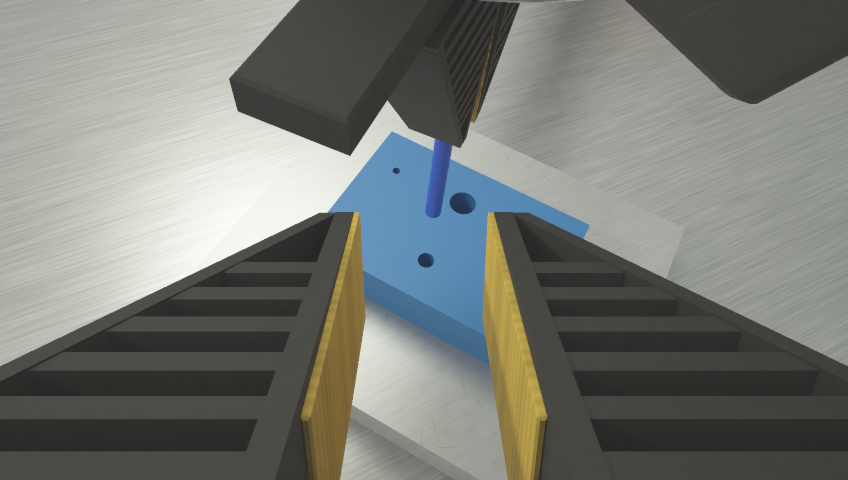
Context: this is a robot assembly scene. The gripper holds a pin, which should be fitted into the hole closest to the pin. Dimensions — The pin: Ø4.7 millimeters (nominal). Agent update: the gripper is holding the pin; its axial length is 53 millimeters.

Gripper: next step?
It's lined up and straight, so push it straight in.
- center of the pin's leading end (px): (432, 211)
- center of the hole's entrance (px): (426, 260)
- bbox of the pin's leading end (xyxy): [425, 205, 440, 218]
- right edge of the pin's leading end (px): (440, 213)
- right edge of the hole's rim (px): (434, 261)
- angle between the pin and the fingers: 0 degrees
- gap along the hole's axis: 29.0 mm
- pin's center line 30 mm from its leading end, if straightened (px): (443, 145)
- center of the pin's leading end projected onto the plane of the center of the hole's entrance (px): (425, 260)
